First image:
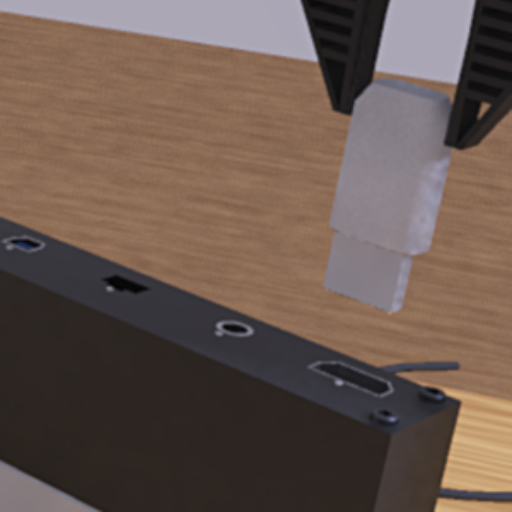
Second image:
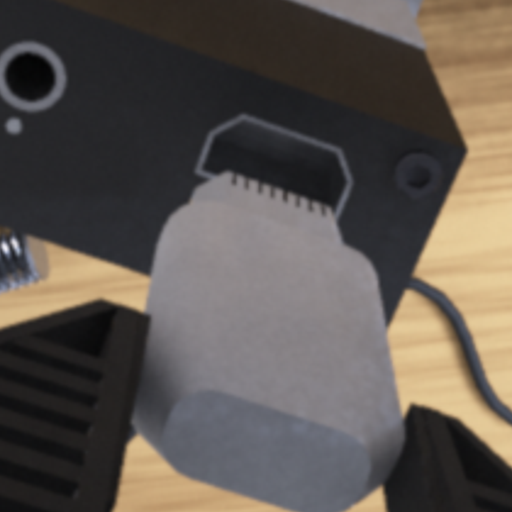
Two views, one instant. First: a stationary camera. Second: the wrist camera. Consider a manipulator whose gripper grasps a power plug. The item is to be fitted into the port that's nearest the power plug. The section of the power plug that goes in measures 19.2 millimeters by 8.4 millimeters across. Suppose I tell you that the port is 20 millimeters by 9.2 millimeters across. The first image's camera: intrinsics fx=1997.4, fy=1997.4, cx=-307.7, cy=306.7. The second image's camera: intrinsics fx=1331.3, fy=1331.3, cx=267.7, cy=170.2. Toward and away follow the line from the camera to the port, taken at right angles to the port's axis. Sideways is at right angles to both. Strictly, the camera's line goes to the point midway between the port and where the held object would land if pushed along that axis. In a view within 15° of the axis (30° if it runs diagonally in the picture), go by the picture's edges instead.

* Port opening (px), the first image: (354, 377)
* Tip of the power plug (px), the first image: (365, 297)
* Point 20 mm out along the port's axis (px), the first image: (370, 305)
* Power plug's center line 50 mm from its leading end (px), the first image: (407, 107)
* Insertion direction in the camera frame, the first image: [-0.07, 0.92, 0.39]
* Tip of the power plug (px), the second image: (266, 218)
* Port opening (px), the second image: (278, 164)
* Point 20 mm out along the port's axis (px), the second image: (280, 217)
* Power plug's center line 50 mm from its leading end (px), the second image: (266, 426)
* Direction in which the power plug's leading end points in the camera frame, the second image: [0.00, -0.33, 0.94]
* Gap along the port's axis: 22 mm
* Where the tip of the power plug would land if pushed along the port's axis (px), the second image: (266, 161)
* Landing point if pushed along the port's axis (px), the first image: (347, 374)
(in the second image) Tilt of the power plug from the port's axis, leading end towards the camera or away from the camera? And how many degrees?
0°
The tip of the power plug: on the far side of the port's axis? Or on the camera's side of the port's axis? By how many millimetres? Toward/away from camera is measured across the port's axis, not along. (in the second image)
Camera's side, 1 mm
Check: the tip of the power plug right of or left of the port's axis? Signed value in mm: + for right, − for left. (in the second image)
-2
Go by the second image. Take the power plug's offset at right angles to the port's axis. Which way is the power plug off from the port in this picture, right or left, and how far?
Left, 2 mm
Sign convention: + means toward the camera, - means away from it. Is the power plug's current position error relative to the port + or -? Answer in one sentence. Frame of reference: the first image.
The error is -.
